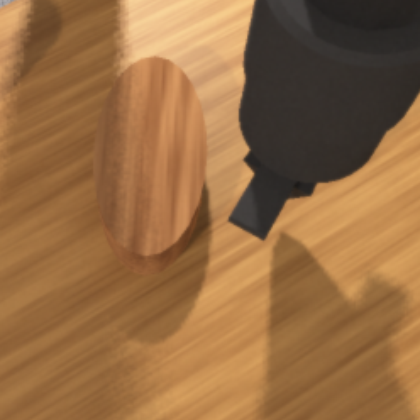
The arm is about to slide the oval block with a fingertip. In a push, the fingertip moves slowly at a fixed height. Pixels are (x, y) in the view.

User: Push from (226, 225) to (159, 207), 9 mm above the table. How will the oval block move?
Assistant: It slides, and turns clockwise by about 25° (seen from above).

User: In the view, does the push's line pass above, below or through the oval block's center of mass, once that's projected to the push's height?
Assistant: Below it

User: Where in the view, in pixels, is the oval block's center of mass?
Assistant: (150, 163)

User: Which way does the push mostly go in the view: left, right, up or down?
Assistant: left
